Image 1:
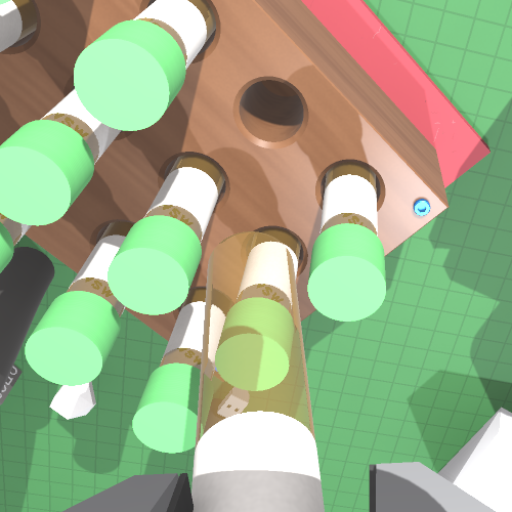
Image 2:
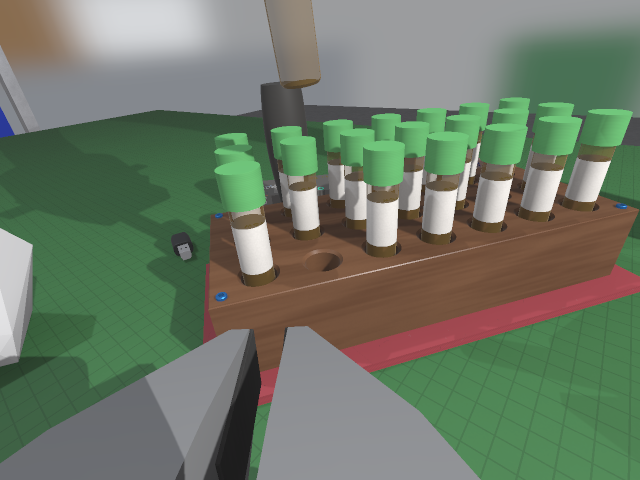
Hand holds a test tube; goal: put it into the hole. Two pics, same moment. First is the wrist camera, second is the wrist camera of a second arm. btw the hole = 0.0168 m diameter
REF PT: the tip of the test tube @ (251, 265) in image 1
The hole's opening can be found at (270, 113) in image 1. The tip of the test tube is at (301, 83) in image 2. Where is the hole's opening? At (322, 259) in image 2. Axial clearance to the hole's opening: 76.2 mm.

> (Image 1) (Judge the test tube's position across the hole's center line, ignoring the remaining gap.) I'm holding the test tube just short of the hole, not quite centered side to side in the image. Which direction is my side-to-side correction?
Leftward.

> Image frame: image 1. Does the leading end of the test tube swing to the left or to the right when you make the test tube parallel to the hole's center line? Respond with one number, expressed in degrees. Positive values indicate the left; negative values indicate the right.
-7.9

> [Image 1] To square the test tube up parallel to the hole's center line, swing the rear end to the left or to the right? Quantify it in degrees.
Left, 7.9°
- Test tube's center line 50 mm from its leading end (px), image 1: (257, 495)
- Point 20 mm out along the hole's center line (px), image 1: (261, 142)
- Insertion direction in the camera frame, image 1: [-0.03, -0.53, 0.85]
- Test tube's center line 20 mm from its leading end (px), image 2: (290, 14)
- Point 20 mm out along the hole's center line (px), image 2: (319, 222)
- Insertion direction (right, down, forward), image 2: [0.07, 0.87, 0.50]
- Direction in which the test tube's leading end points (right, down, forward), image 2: [0.14, 0.79, 0.60]
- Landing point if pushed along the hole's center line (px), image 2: (317, 265)
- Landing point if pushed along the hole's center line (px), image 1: (289, 113)
